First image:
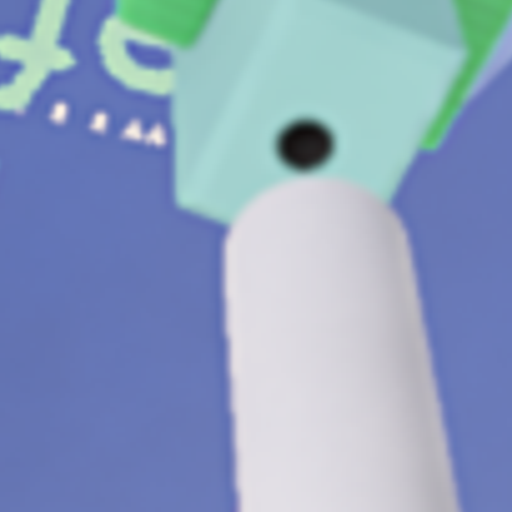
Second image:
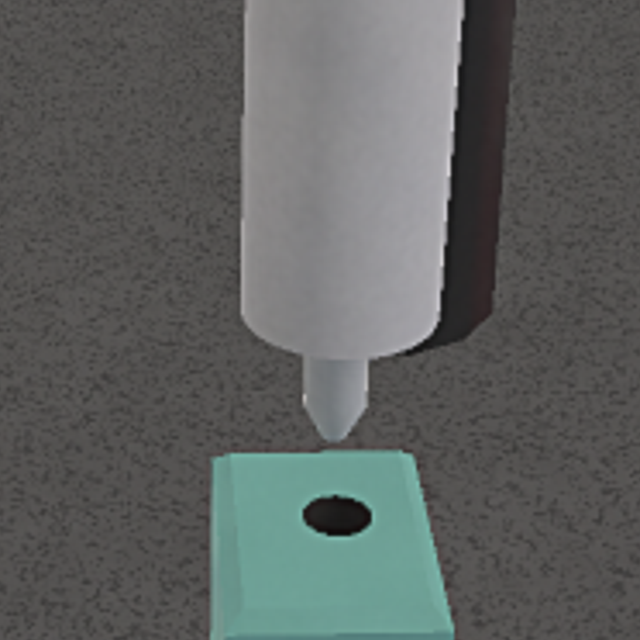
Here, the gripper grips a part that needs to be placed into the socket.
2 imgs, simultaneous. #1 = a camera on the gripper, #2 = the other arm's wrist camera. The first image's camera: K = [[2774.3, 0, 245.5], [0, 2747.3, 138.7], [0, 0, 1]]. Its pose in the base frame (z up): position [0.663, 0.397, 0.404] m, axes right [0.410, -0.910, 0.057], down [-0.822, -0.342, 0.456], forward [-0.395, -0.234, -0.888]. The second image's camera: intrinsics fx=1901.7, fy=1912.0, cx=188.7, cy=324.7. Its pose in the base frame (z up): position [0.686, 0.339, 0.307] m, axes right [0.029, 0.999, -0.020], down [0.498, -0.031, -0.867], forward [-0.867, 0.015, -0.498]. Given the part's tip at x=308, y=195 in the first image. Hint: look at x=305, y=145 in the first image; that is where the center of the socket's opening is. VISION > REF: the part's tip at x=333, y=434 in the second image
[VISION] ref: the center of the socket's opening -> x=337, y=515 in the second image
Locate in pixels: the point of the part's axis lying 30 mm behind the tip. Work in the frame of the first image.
x=339, y=440
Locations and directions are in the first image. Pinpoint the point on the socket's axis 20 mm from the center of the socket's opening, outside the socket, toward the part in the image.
x=323, y=290
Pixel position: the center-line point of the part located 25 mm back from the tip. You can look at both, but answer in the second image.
x=351, y=46
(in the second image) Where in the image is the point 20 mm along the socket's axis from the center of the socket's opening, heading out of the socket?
x=351, y=225
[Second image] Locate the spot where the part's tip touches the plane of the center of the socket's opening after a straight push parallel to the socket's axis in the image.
x=330, y=506
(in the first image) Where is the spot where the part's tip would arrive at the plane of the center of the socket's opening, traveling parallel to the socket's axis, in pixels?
x=303, y=158
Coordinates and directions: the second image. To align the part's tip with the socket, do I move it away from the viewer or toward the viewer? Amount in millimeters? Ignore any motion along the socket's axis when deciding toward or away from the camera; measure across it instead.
Toward, 1 mm
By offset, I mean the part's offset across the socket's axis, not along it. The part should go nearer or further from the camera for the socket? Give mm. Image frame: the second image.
Nearer, 1 mm.
